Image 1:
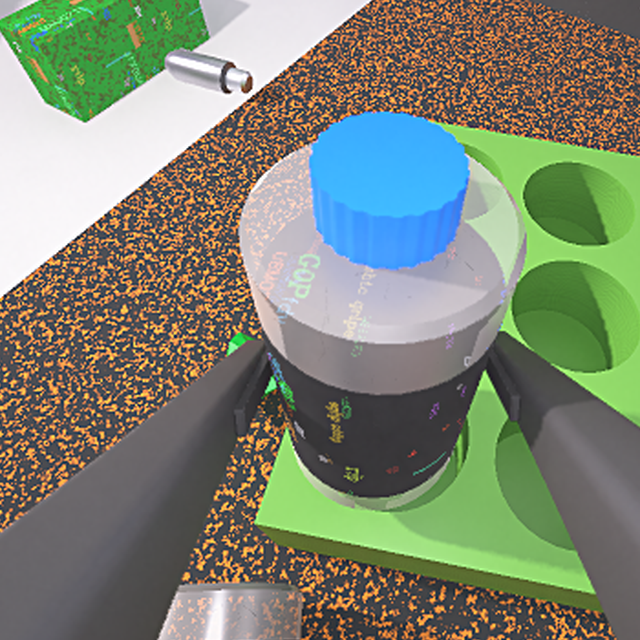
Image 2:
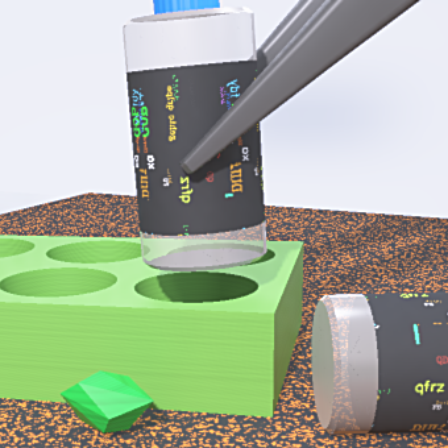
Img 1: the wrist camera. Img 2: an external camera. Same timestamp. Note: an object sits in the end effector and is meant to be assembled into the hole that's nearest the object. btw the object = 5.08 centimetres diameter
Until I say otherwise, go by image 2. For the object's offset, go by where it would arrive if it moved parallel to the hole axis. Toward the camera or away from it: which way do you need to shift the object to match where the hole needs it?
Away
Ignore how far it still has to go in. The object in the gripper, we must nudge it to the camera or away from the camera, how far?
Away from the camera, 5.7 mm.
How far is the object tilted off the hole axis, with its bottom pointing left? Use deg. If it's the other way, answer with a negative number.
-3
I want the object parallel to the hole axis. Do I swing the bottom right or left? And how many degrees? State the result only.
left, 3 deg
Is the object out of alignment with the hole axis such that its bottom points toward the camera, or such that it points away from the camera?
toward
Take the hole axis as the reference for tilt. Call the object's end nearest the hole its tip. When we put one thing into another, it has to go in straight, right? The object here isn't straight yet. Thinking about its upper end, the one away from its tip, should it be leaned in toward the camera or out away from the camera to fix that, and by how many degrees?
In toward the camera, 2 degrees.
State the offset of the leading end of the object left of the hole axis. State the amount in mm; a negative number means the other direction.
-3.6
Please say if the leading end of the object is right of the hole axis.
yes
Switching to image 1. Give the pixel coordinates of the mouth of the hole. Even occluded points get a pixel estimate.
(393, 430)
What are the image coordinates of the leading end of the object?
(375, 428)
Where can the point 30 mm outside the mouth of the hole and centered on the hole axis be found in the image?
(394, 397)
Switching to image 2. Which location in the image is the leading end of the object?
(204, 259)
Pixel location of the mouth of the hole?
(196, 286)
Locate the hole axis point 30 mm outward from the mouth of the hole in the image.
(195, 215)
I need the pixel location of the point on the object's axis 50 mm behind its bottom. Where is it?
(195, 135)
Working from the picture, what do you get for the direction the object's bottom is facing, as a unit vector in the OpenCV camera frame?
[0.09, 0.97, 0.24]
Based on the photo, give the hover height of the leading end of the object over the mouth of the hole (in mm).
12.8 mm
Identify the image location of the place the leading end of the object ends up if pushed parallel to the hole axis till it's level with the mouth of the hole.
(204, 289)
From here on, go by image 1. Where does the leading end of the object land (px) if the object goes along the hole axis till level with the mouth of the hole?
(375, 441)
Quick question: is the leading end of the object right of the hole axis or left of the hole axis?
left
